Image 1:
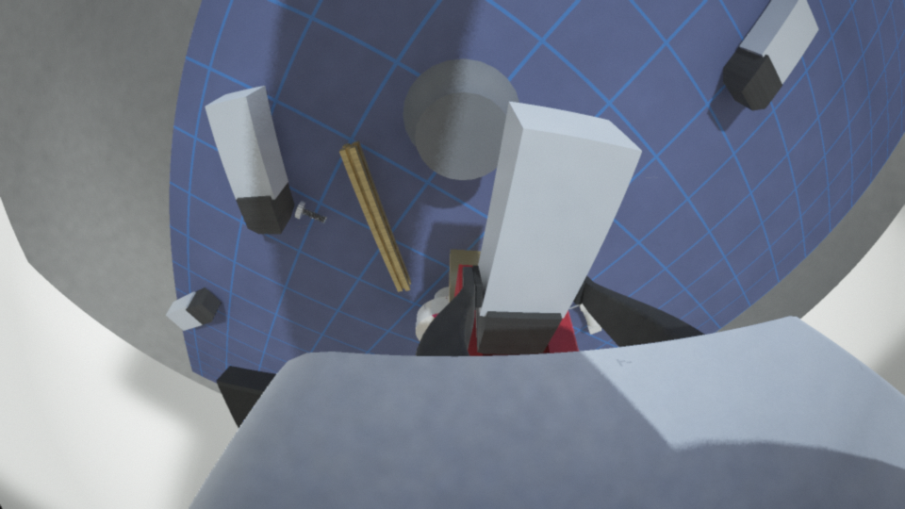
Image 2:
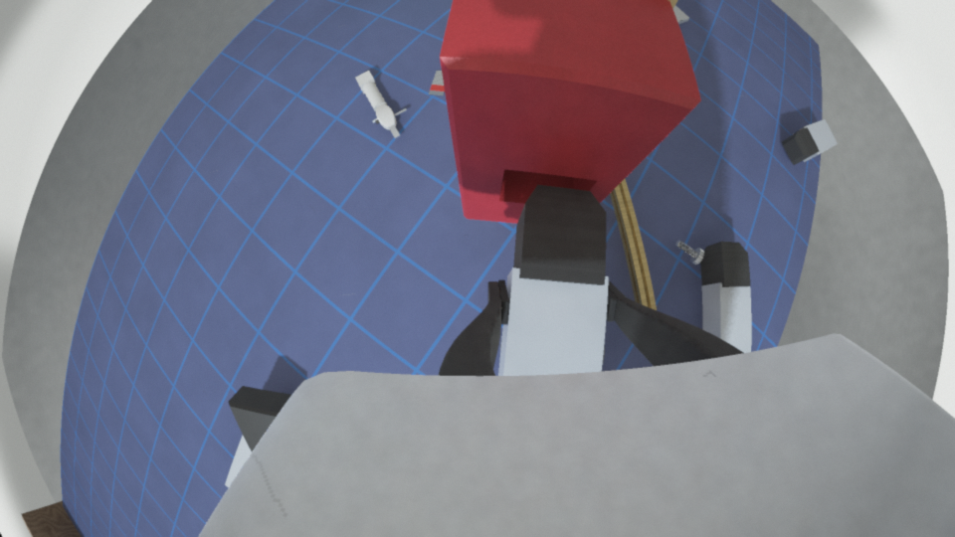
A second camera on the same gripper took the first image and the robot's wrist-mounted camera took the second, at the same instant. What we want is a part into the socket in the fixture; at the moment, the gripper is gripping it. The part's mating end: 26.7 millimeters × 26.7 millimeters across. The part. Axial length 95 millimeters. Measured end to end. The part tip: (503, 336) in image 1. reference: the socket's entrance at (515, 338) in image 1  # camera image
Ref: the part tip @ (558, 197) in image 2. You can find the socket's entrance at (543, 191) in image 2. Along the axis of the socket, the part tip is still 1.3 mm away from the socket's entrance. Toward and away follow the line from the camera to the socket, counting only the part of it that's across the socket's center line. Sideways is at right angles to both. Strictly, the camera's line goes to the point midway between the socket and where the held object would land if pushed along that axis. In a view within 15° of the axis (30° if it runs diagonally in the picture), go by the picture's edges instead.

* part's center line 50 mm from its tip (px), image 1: (534, 252)
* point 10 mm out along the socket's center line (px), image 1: (520, 326)
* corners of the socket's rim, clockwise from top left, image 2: (504, 169), (597, 180), (573, 209), (499, 201)
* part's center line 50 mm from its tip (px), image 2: (550, 338)
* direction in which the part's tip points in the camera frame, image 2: [0.09, -0.98, 0.15]
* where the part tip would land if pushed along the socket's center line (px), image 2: (558, 193)
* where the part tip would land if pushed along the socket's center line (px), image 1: (502, 337)
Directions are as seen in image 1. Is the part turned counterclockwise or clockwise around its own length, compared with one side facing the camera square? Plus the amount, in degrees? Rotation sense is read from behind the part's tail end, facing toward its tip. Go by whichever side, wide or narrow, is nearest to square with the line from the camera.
counterclockwise, 23 deg
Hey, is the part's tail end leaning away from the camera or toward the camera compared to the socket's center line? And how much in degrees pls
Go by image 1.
0 deg
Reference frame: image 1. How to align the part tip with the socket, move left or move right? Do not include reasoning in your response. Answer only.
right
